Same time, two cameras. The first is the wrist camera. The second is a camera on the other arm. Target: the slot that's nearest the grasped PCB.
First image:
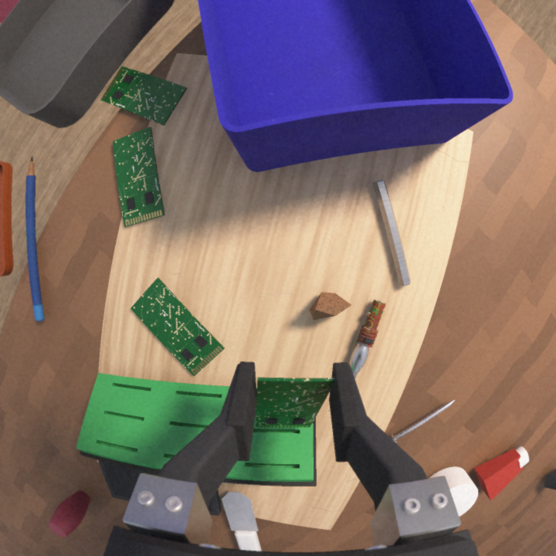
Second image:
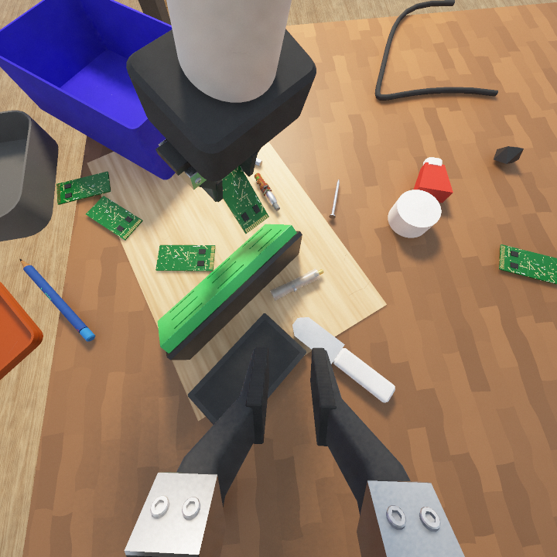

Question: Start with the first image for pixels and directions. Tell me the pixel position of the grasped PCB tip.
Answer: (282, 426)
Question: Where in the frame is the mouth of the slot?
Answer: (273, 431)
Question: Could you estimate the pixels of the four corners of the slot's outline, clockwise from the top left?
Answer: (247, 428), (299, 429), (299, 433), (247, 431)
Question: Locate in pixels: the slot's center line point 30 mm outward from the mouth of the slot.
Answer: (271, 415)
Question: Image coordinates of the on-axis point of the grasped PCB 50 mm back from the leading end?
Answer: (293, 392)
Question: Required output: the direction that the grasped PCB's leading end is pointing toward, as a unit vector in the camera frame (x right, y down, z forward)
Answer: [-0.07, 0.69, 0.72]
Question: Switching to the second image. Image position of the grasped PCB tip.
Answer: (257, 225)
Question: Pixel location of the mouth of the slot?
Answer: (260, 238)
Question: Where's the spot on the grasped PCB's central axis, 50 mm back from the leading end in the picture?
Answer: (228, 177)
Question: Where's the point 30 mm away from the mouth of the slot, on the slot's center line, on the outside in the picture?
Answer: (242, 214)
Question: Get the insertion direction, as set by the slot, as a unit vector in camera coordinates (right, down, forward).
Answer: [0.55, 0.70, 0.45]
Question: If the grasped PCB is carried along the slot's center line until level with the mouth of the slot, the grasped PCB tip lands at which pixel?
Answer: (264, 235)
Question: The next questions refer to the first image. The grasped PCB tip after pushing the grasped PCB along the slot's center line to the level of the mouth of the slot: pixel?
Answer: (283, 432)
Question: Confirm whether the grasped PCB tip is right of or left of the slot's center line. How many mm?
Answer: Right, 6 mm
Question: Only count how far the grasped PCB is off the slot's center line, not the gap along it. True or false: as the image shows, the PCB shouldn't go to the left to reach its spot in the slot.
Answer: False
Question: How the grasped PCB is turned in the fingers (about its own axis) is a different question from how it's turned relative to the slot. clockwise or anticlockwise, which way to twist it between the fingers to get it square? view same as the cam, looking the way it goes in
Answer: clockwise
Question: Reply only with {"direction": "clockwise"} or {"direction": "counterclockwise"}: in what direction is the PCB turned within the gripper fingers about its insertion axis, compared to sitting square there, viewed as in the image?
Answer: {"direction": "counterclockwise"}
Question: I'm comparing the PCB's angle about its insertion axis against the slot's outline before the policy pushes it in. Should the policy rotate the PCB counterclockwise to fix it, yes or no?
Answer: No.
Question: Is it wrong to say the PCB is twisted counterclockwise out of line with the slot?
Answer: No
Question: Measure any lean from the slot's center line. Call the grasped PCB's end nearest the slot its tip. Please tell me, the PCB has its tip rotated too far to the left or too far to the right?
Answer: Too far to the left.
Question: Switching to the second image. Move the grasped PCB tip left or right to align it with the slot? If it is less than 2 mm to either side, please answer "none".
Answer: Left
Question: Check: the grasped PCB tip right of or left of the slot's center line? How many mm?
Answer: Right, 6 mm
